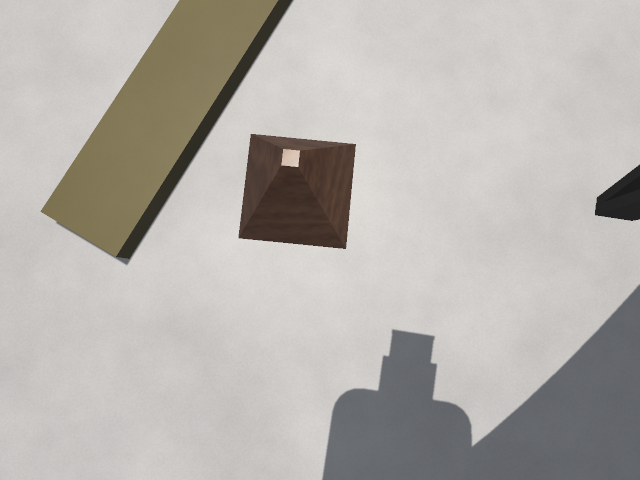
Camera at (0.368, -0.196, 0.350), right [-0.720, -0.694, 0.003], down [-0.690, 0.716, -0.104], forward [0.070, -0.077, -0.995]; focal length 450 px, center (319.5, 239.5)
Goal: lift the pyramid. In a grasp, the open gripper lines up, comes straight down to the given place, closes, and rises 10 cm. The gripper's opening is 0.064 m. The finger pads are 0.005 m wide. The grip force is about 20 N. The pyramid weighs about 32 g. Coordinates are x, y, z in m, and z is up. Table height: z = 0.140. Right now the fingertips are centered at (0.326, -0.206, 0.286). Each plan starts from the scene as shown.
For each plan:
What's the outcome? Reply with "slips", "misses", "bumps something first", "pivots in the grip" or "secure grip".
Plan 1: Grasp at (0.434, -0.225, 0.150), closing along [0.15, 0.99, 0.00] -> slips
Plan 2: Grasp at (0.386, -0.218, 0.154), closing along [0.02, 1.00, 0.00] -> slips
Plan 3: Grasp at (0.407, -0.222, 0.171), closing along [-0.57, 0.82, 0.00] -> secure grip
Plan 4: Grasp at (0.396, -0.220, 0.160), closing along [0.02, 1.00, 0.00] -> slips
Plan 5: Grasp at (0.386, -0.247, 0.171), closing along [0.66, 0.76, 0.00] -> bumps something first
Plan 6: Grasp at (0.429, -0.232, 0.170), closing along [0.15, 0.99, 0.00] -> misses
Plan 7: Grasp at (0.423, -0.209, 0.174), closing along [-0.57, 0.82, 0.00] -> misses
